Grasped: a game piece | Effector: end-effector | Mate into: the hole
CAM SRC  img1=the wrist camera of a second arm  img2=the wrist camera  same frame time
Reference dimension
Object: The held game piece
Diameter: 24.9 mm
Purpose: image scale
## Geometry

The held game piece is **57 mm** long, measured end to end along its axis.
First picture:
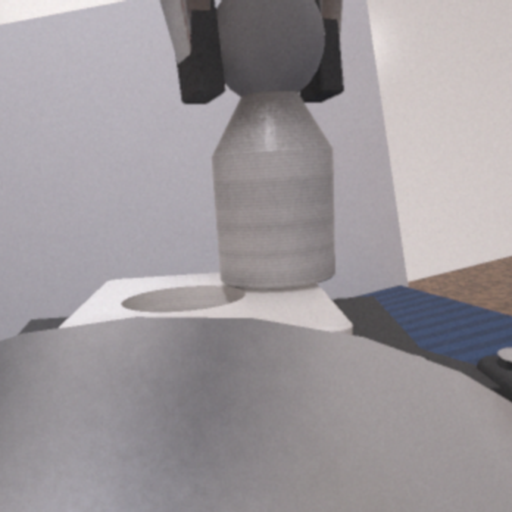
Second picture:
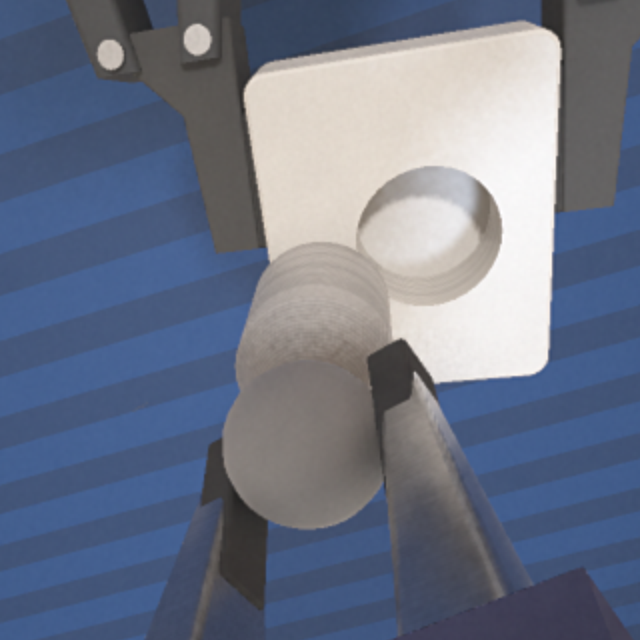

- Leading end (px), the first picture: (277, 277)
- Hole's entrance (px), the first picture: (183, 297)
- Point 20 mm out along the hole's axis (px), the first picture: (174, 195)
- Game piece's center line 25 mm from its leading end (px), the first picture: (272, 156)
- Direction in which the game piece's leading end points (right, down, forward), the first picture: [0.06, 0.95, 0.29]
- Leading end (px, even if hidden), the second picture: (321, 306)
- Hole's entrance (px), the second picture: (428, 239)
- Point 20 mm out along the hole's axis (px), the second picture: (438, 281)
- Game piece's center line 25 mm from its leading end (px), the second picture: (314, 369)
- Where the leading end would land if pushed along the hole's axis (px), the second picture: (321, 304)
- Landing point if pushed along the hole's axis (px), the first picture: (277, 282)

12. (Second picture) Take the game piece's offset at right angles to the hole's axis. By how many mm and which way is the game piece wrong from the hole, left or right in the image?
19 mm left

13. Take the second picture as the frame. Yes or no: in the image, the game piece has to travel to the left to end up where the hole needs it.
No

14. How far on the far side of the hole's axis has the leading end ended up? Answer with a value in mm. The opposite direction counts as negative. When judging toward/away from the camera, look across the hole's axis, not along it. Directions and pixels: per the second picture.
+11

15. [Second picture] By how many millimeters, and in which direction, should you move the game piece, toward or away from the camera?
11 mm toward the camera

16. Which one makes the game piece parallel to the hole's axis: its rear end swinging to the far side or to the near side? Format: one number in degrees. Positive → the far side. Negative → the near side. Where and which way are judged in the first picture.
0

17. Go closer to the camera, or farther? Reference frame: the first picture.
Closer.
